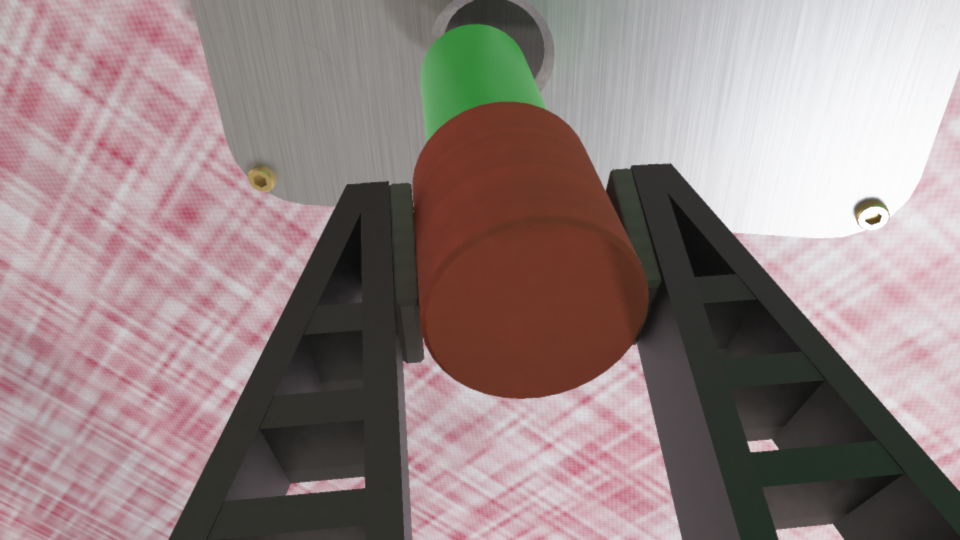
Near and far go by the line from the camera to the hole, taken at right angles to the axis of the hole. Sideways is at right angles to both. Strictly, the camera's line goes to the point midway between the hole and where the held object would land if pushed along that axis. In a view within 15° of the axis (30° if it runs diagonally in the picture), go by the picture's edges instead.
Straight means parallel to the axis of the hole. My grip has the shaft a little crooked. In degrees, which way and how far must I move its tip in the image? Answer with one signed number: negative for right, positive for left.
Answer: -13°

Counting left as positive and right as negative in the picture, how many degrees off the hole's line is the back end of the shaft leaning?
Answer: -13°

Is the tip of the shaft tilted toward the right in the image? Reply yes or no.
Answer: no

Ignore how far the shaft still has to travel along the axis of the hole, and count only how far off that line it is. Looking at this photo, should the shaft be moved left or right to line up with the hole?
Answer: It should be moved right.

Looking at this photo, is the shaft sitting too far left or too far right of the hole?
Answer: It's sitting too far left.

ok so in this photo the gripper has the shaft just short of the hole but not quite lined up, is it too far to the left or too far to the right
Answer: too far to the left

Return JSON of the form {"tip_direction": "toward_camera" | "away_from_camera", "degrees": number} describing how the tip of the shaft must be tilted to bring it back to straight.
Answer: {"tip_direction": "toward_camera", "degrees": 8}

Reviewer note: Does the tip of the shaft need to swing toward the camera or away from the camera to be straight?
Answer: The tip needs to swing 8° toward the camera.

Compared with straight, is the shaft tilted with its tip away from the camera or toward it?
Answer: It's tilted with its tip away from the camera.
